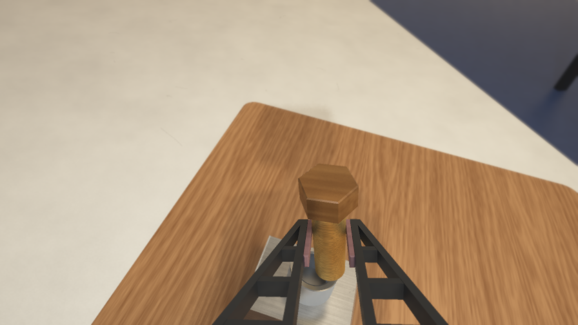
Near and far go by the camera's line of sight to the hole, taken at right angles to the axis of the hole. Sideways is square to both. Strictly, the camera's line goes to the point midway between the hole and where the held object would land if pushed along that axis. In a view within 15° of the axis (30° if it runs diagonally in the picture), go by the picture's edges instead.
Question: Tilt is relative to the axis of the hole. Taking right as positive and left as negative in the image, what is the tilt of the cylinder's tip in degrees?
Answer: 13°

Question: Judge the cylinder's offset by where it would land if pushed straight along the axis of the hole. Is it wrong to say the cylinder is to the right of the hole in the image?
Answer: No

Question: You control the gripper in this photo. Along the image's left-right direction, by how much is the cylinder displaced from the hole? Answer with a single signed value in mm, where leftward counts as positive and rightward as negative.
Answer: -7 mm
